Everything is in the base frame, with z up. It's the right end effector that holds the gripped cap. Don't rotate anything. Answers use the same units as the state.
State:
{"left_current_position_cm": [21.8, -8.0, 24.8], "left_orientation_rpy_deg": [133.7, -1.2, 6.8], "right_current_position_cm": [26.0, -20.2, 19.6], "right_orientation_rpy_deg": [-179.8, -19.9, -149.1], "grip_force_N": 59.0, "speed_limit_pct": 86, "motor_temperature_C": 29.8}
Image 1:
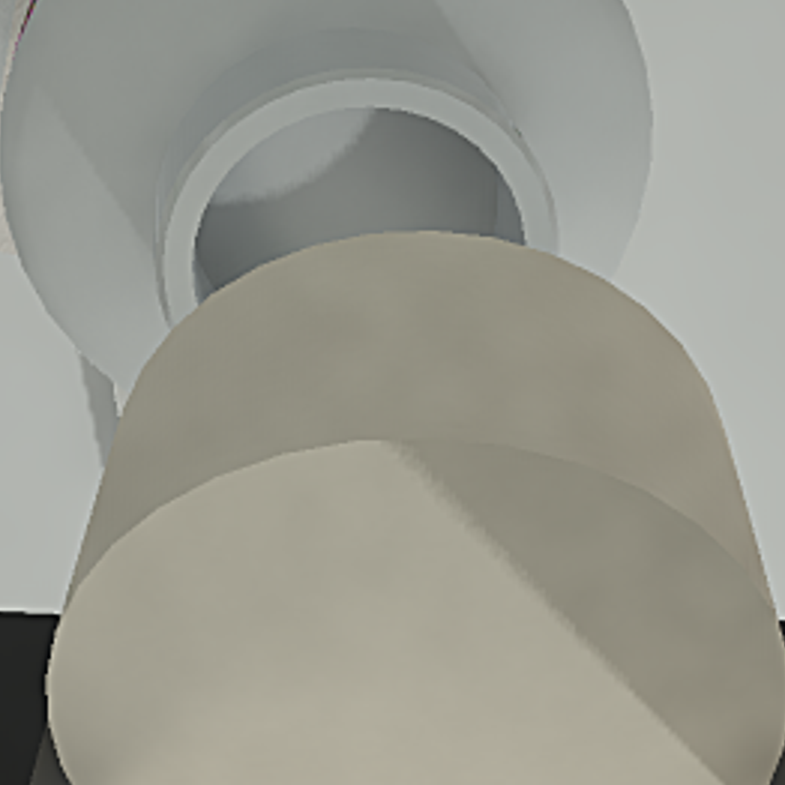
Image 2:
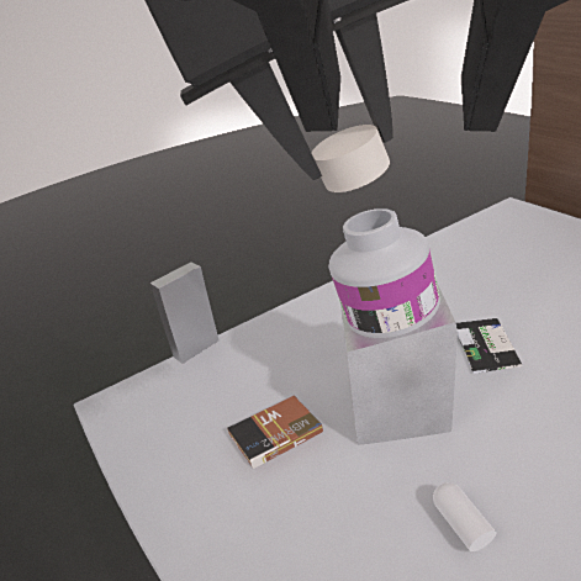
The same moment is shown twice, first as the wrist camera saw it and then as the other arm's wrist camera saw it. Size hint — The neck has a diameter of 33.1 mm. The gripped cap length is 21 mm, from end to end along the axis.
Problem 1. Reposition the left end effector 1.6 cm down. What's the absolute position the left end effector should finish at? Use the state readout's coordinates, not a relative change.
[21.8, -8.0, 23.2]
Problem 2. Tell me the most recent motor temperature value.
29.8 C
